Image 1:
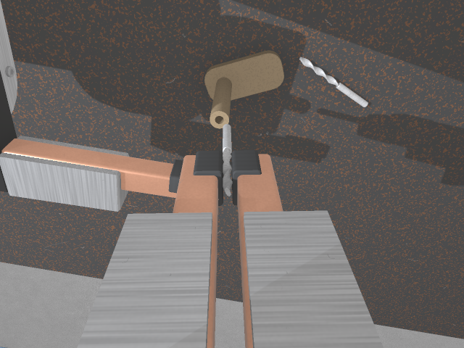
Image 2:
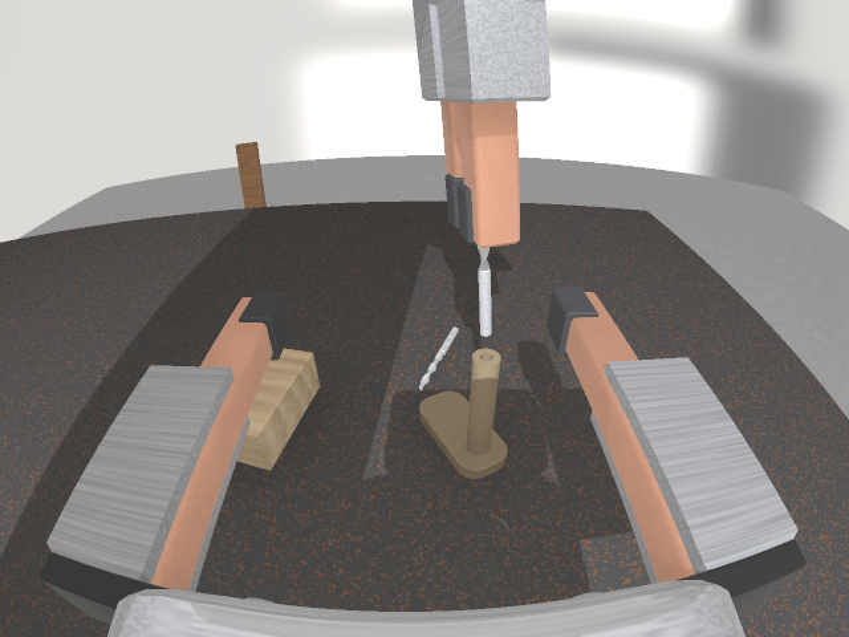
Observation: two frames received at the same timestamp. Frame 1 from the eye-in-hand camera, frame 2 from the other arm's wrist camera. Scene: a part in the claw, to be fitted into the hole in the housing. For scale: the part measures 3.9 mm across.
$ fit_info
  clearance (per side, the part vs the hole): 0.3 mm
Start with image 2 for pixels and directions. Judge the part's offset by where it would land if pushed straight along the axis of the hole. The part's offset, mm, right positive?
-0.9 mm
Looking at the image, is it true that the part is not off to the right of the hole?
Yes
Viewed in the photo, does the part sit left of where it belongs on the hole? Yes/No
Yes
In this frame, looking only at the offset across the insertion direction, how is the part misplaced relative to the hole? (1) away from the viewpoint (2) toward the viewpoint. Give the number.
1
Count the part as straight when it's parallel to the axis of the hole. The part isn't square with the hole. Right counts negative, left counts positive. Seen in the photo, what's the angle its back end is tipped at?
4.6°
